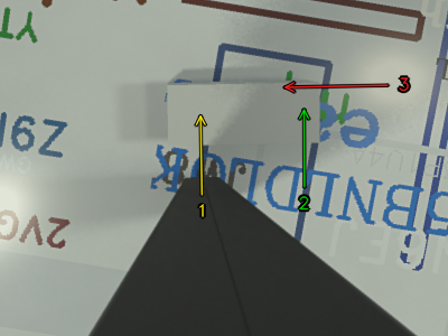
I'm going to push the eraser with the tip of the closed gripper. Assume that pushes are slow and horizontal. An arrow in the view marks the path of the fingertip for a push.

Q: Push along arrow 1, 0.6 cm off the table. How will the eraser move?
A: It slides, and turns clockwise by about 30° (seen from above).
